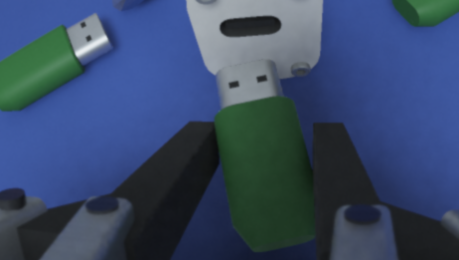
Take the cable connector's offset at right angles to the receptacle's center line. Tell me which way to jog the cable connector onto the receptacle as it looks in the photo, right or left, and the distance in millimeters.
Right, 1.5 millimeters

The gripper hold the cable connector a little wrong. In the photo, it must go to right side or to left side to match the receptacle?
Right side

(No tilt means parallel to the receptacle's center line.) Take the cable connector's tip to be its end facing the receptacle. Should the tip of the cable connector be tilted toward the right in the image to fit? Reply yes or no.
yes

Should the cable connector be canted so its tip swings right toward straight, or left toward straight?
Right

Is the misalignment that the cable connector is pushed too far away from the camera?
Yes

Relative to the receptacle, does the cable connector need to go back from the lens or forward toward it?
Forward toward the lens, 6.0 mm.
